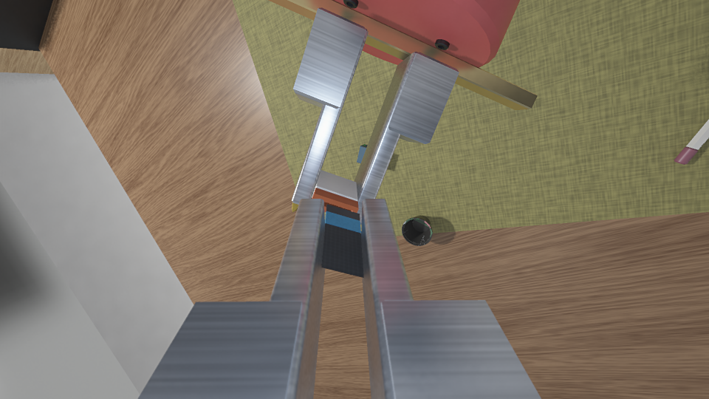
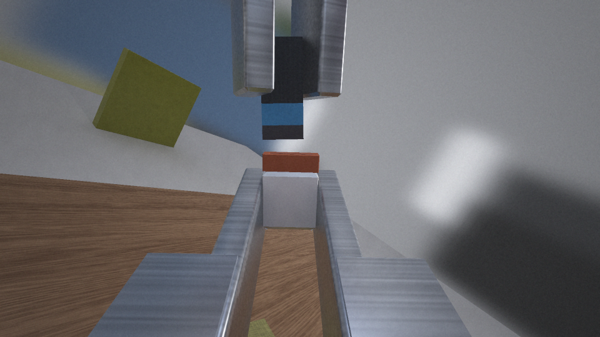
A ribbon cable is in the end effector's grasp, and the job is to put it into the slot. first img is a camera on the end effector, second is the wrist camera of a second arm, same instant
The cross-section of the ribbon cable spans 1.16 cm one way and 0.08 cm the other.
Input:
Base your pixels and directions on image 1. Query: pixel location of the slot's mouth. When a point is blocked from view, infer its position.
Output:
(334, 207)
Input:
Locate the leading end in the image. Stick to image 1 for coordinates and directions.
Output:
(343, 209)
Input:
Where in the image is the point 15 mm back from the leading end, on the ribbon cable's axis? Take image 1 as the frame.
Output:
(343, 239)
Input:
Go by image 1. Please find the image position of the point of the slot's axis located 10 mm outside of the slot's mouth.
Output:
(333, 222)
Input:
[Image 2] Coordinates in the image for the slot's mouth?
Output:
(291, 153)
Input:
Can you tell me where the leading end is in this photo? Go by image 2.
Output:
(283, 139)
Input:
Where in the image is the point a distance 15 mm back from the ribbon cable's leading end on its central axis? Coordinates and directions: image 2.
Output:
(281, 84)
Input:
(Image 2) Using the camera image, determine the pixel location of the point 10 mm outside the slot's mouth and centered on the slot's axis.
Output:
(291, 119)
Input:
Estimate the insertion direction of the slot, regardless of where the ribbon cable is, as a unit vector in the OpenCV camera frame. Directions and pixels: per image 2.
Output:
[-0.03, 0.97, 0.22]
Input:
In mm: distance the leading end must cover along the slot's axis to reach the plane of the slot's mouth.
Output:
4 mm
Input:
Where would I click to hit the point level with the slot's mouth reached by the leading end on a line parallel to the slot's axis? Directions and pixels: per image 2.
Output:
(282, 154)
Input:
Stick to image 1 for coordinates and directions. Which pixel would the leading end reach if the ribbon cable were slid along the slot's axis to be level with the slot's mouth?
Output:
(343, 203)
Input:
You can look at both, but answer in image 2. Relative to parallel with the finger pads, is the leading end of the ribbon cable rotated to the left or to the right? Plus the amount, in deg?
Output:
0°
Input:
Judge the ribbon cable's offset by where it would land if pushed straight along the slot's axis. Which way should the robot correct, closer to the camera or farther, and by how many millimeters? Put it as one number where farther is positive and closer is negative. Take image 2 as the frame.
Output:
+3 mm
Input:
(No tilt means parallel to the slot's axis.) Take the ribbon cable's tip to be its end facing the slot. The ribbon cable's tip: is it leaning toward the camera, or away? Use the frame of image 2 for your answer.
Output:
toward
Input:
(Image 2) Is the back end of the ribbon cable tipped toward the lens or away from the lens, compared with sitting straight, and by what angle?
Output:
Away from the lens, 5°
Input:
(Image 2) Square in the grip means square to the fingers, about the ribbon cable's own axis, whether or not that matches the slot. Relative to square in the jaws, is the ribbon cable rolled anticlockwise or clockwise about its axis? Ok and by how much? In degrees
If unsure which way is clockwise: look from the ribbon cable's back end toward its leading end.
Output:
20° clockwise
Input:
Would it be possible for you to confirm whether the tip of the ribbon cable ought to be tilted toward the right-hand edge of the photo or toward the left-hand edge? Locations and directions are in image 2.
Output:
It ought to be tilted toward the left-hand edge.
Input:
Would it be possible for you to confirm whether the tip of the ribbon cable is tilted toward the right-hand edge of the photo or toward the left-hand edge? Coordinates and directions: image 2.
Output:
It is tilted toward the right-hand edge.
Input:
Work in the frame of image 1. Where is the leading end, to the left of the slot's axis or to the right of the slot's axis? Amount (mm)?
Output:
3 mm right
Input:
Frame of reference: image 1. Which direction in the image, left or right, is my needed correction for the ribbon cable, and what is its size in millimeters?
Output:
Left, 3 mm
